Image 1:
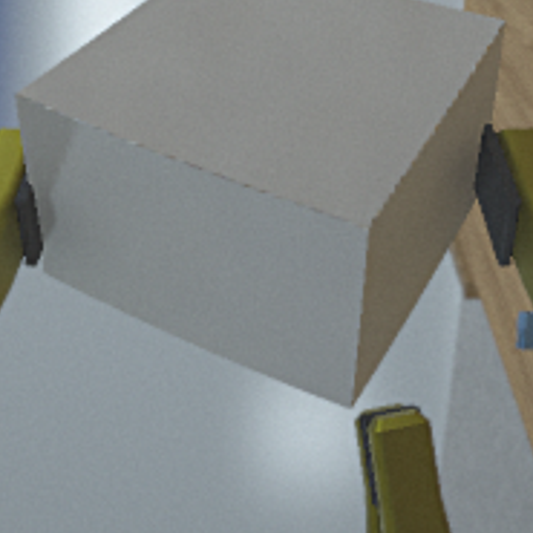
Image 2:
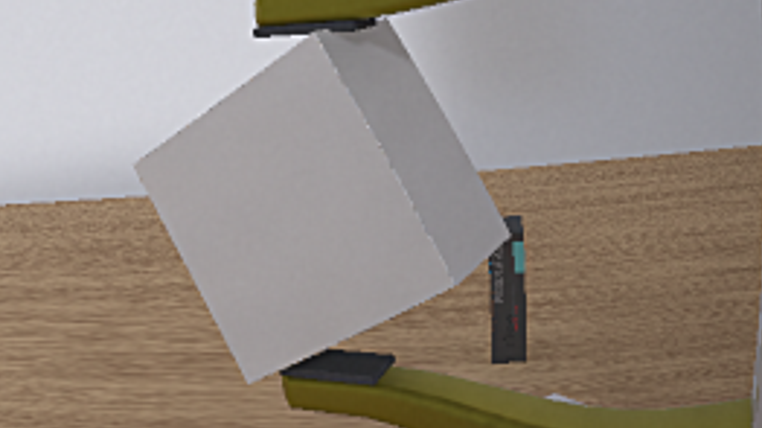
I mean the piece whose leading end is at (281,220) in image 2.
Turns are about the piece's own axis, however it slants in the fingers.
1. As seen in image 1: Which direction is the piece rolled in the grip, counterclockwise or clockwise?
clockwise
